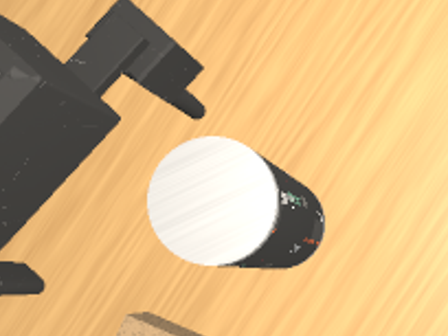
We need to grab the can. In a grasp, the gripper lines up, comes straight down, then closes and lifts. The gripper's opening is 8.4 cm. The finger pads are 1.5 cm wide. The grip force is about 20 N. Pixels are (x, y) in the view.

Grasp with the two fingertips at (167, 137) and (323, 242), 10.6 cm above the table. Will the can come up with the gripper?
Yes.
